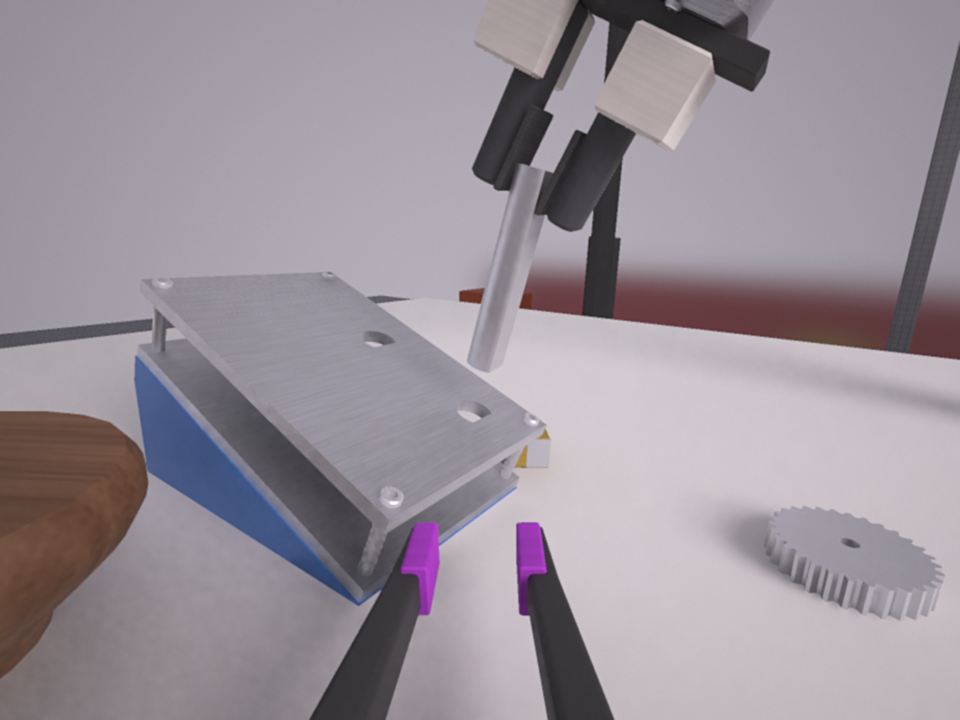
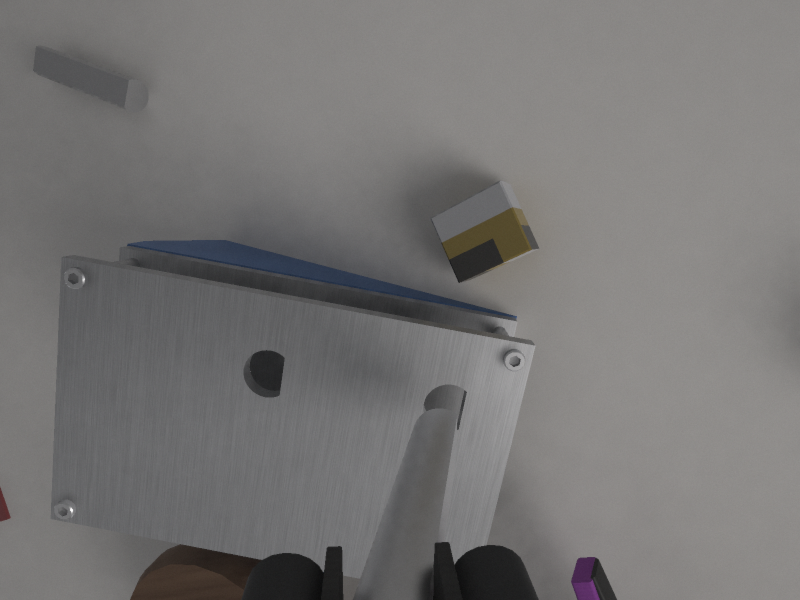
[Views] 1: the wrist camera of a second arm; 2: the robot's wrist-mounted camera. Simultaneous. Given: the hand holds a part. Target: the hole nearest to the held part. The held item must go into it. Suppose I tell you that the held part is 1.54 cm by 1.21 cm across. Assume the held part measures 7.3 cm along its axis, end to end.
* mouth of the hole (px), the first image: (474, 411)
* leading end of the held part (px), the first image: (486, 364)
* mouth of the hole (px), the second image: (448, 408)
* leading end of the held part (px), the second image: (440, 434)
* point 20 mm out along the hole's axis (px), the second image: (451, 437)
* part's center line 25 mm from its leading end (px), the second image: (430, 482)
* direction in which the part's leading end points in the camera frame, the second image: [0.17, -0.17, 0.97]
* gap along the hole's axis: 20.5 mm
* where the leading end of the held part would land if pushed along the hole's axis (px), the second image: (438, 404)
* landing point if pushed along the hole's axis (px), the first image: (468, 406)
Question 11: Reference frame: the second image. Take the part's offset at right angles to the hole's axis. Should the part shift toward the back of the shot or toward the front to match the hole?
Toward the back
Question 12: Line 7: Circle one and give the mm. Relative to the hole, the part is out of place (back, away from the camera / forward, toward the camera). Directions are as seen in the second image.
Forward, toward the camera, 1.3 mm
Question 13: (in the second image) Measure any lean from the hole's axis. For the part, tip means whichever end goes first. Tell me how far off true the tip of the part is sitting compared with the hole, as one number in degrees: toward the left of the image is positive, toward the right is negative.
-7°
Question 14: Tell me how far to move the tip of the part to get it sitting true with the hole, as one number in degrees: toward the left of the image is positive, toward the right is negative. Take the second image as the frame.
7°
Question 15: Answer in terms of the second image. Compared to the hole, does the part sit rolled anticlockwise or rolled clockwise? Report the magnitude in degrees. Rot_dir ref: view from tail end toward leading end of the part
10 deg anticlockwise
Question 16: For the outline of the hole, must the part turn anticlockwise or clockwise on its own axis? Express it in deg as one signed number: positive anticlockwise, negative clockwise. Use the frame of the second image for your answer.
-10
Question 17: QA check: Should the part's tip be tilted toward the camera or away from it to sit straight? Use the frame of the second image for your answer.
The tip should be tilted 2° toward the camera.
